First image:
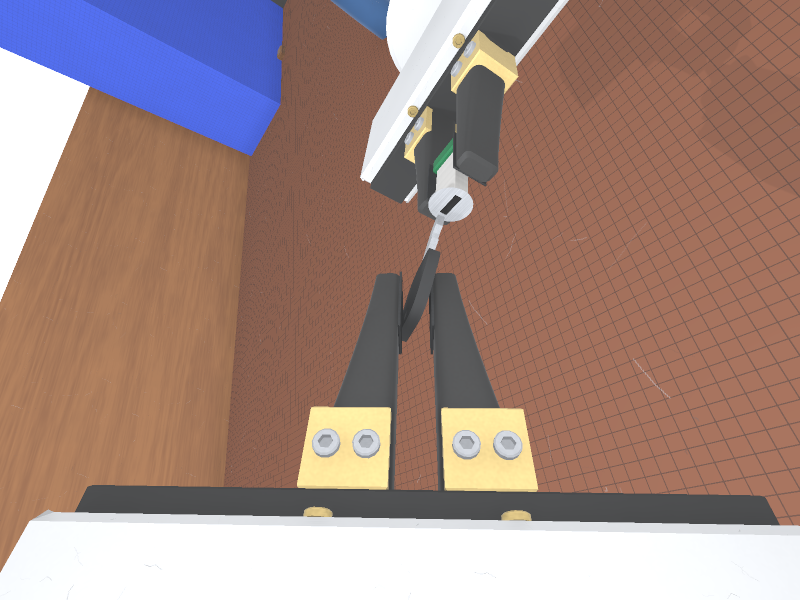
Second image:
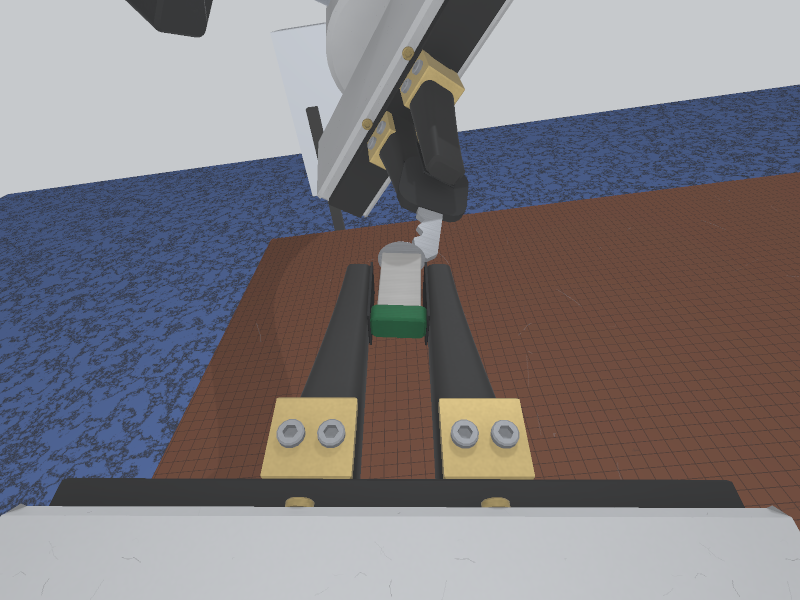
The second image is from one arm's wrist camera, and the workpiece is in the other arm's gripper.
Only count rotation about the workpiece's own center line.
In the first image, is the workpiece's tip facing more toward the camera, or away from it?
Away
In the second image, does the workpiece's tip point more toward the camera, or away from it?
Toward
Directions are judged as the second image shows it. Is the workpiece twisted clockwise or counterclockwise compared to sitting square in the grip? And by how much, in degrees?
16° counterclockwise
